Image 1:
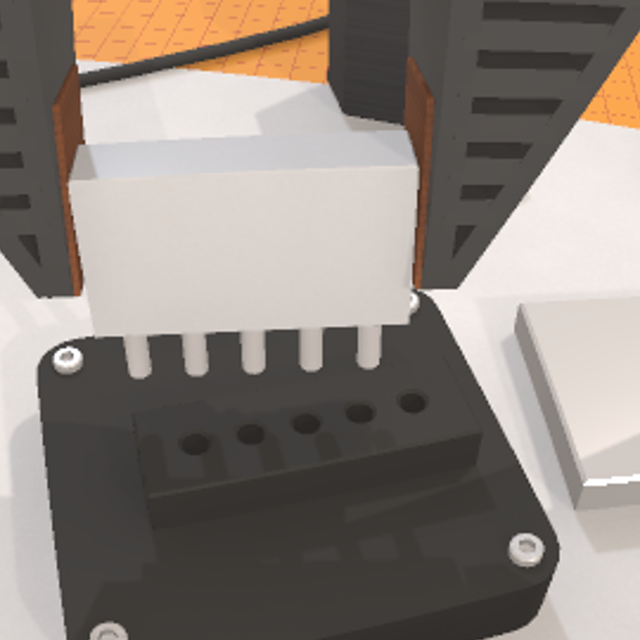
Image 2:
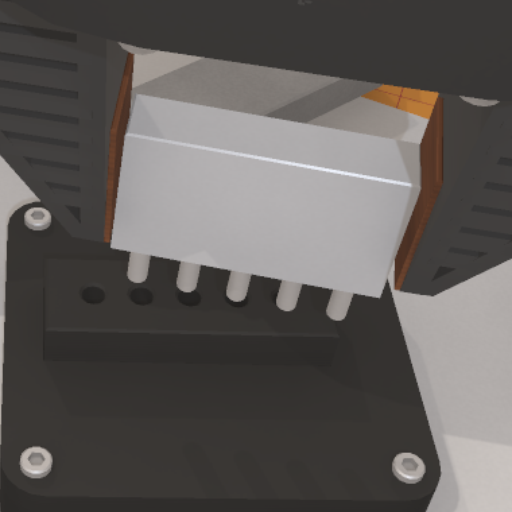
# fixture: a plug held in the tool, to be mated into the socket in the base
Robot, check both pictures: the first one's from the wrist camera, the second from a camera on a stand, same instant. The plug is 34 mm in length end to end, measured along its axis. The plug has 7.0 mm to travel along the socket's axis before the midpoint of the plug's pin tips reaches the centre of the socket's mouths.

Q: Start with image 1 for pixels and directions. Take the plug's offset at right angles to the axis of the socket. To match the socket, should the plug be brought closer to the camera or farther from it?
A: Closer
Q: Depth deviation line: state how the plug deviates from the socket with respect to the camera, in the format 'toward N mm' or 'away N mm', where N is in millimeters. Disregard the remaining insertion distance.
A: away 4 mm
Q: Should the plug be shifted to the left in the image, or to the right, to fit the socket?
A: It should be shifted to the right.
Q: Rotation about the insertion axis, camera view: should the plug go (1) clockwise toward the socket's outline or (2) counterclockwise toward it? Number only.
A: 2
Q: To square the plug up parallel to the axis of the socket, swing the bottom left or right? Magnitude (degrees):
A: Left, 1°
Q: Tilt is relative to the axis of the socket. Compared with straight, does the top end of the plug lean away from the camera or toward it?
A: away
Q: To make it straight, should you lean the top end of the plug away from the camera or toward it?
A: toward
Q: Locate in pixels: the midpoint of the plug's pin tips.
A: (254, 366)
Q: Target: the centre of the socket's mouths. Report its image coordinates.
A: (306, 421)
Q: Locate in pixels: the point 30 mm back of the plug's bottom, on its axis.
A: (243, 183)
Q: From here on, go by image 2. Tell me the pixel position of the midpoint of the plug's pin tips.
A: (236, 293)
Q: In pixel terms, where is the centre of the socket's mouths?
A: (189, 295)
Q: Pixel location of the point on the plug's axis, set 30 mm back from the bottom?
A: (269, 159)
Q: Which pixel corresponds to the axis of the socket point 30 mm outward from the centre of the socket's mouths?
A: (213, 160)
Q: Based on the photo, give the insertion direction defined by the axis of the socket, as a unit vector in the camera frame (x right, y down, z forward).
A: [-0.07, 0.75, 0.66]
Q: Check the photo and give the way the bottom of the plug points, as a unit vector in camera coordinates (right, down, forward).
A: [-0.08, 0.71, 0.70]
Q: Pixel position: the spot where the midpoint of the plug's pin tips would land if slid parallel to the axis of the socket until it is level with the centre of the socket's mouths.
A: (229, 322)
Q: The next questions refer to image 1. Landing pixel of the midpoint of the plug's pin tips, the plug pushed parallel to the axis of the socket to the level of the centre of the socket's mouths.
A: (255, 400)
